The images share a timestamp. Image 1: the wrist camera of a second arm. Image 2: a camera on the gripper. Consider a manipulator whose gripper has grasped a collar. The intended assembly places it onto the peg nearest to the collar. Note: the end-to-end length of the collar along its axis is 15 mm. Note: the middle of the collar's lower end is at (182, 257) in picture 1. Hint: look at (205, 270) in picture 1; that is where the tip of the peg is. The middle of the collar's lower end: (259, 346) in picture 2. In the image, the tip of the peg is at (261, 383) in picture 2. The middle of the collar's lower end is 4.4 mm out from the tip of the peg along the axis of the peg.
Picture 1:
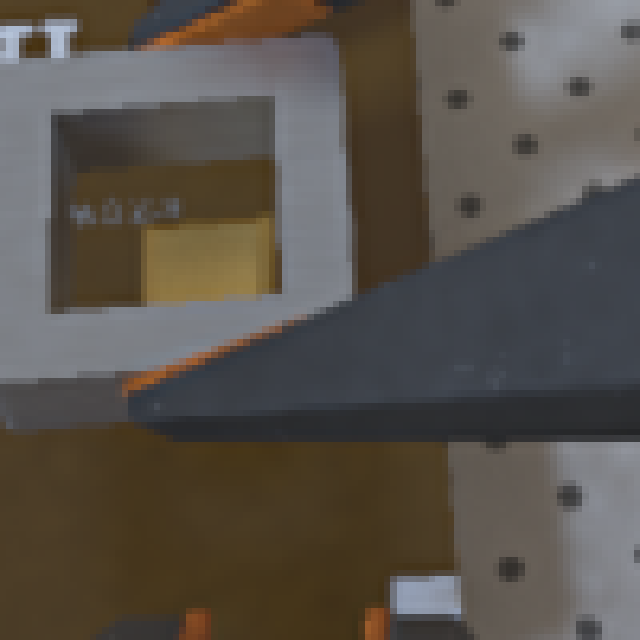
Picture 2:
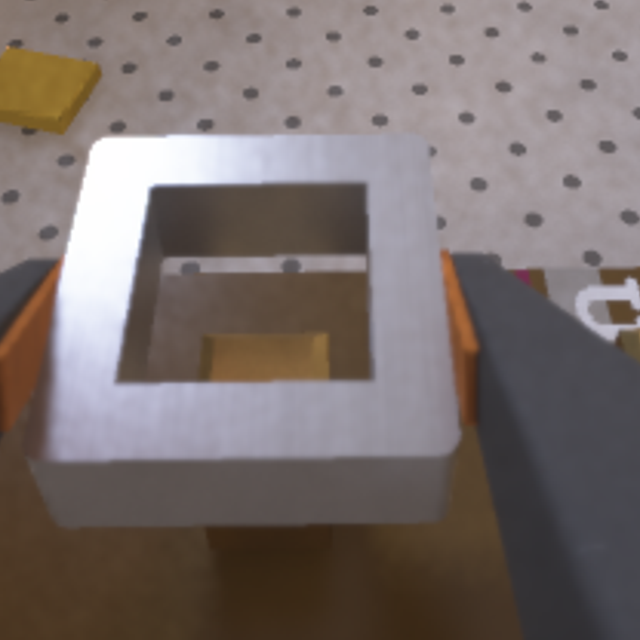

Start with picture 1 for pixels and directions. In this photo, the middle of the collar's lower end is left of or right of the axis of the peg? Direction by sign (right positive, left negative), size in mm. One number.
-2.4

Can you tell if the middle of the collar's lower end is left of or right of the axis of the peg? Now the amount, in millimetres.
2.4 mm left

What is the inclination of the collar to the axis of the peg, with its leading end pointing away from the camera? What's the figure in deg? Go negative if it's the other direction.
0

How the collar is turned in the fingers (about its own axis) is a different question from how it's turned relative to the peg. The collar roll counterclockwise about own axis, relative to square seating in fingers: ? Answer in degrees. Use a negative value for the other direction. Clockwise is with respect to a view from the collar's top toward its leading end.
0

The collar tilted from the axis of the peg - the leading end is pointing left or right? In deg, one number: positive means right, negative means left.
0
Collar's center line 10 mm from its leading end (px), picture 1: (170, 221)
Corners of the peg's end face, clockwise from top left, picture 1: (155, 230), (254, 222), (257, 311), (156, 320)
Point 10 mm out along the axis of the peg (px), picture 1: (195, 235)
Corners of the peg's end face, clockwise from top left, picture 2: (214, 338), (313, 337), (312, 430), (205, 432)
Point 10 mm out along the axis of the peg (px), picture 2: (256, 338)
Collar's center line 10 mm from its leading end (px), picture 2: (254, 300)
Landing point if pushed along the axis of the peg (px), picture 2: (261, 365)
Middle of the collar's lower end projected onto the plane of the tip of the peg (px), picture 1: (186, 273)

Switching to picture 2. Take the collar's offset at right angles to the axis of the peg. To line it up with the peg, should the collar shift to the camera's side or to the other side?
the camera's side

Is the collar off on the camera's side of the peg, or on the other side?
the other side
